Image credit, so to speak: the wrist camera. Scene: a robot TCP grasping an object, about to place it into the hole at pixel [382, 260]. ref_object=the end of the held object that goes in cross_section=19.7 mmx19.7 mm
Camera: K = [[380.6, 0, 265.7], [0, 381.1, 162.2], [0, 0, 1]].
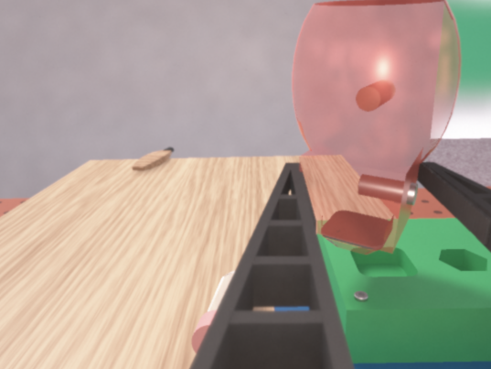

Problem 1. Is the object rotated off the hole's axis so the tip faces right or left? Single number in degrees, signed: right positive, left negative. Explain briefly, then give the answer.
Tip at (356, 242)
50 mm back along its center line: (368, 88)
If it were straight, that would be at (364, 87)
The difference has a component of 4.8 px right
At about 3.56 px/mm, that's 4.8 / 3.56 = 1.3 mm
Its top leans asin(1.3 / 50) = 1° that way, so its tip points left
Answer: -1
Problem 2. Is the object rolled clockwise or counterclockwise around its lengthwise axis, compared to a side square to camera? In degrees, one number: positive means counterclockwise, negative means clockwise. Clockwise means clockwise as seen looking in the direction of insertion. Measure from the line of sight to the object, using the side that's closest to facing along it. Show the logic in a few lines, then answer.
Across its tip, its midline runs from (338, 237) to (374, 246)
Square to the camera, that would run from (337, 239) to (375, 244)
So it's rolled about 15° clockwise
Answer: -15
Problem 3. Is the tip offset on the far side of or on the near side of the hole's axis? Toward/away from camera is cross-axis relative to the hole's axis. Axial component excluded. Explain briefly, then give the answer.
Tip at (356, 242), hole at (382, 260)
Gap along the axis ≈ 11.2 mm
Pushed straight in, it lands at (354, 272)
Its miss has a component of 15.0 px to the near side
Scale that way ≈ 1.49 px/mm
Offset = 15.0 / 1.49 = 10.1 mm
Answer: near side
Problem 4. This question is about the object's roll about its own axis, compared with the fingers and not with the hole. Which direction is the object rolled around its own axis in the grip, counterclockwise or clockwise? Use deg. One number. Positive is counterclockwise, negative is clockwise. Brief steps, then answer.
Across its tip, its midline runs from (338, 237) to (374, 246)
Square in the fingers, that would run from (337, 242) to (374, 241)
So it's rolled about 30° clockwise
Answer: -30
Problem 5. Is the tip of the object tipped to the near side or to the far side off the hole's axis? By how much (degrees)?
far side, 3 degrees
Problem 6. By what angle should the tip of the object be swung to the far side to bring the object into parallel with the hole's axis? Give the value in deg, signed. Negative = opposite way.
-3
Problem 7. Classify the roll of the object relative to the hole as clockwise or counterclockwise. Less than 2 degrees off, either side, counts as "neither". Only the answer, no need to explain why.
clockwise
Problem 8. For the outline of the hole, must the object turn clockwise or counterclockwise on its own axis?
counterclockwise
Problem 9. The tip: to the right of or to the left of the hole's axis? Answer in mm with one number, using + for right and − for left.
-9.0
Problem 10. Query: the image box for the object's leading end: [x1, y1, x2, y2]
[332, 229, 379, 256]
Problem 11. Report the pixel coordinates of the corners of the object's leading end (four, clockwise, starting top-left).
(344, 229), (379, 238), (369, 256), (332, 245)
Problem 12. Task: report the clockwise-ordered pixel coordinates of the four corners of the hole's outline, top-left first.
(348, 247), (400, 246), (421, 276), (361, 277)
